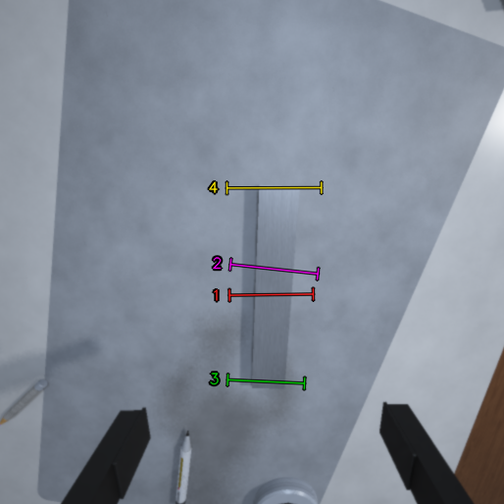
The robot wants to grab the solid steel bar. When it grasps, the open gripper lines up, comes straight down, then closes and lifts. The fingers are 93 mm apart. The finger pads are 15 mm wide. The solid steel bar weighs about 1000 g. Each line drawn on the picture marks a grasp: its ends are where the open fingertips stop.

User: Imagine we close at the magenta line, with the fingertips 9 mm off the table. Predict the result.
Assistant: It swings in the fingers, since they grip too far from its center of mass.
